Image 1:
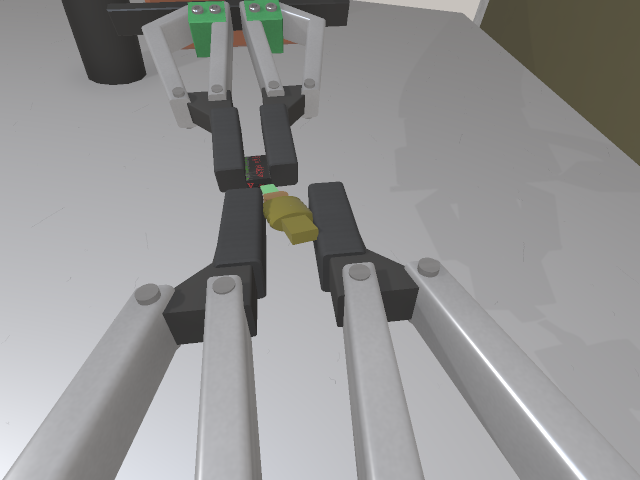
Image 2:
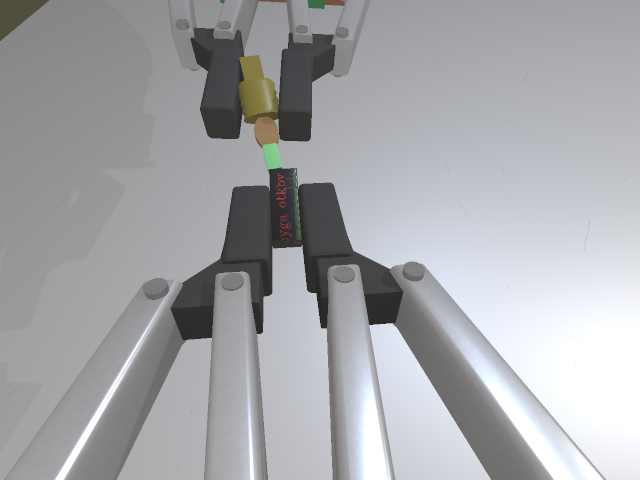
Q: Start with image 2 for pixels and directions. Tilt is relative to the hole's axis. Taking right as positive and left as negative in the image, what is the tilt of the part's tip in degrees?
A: 9°
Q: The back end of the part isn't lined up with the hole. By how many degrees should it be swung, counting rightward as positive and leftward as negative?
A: +9°
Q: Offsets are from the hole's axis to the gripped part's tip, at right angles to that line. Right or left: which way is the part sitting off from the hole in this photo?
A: left
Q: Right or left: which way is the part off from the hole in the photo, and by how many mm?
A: Left, 2.5 mm
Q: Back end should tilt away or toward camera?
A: away
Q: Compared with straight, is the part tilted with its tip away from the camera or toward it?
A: It's tilted with its tip away from the camera.
